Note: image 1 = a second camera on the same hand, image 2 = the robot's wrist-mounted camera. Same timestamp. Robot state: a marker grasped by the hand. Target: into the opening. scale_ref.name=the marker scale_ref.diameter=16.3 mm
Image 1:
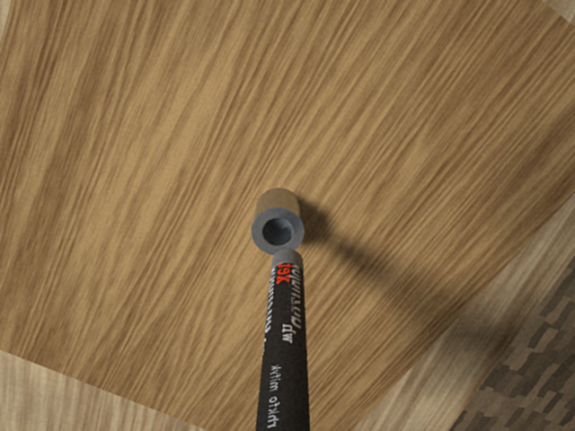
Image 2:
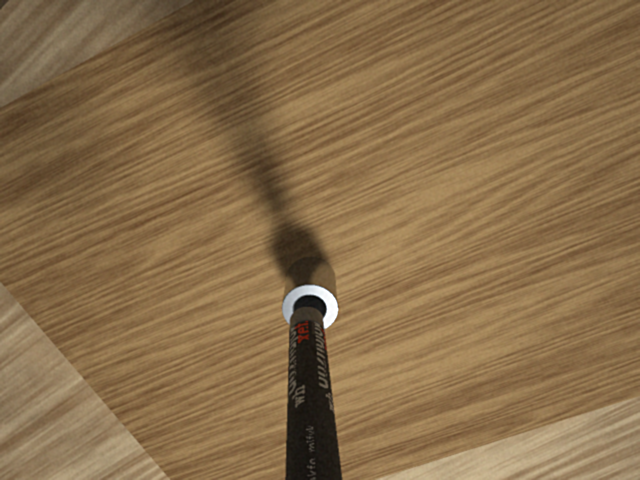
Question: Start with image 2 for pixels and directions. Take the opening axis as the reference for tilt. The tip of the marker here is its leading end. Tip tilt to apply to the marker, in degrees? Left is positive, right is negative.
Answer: -2.8°
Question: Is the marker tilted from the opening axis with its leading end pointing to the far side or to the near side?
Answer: far side
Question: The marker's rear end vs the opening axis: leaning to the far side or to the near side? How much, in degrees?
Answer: 2.4 degrees to the near side
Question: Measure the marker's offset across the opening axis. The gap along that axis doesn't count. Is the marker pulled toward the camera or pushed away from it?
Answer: pulled
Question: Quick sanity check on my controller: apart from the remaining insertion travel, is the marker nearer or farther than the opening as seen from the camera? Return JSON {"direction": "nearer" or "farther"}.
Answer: {"direction": "nearer"}
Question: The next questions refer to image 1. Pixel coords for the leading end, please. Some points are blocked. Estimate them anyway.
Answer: (287, 261)
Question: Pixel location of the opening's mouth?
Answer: (277, 232)
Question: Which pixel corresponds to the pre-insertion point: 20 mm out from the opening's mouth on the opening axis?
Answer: (277, 249)
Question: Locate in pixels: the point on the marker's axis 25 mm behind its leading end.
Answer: (286, 291)
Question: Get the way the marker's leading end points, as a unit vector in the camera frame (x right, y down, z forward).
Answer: [0.02, -0.44, 0.90]
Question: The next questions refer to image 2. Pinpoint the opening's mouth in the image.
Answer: (309, 309)
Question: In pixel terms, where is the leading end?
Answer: (306, 320)
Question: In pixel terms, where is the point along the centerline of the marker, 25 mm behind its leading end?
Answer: (307, 352)
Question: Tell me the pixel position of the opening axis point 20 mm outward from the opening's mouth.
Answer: (309, 331)
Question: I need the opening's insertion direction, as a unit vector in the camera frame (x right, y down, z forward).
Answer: [0.00, -0.39, 0.92]
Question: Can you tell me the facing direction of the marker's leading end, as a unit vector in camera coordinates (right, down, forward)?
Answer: [-0.05, -0.35, 0.94]
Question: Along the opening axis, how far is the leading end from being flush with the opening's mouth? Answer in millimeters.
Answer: 22.4 mm
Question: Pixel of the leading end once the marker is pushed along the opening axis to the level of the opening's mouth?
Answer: (307, 296)
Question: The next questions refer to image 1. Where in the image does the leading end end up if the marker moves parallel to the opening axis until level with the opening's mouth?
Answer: (287, 241)
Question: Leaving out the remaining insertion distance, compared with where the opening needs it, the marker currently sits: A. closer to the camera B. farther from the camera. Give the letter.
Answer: B
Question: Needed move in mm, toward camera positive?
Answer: 5.7 mm
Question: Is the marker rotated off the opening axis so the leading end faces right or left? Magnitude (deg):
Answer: 1.0 degrees right
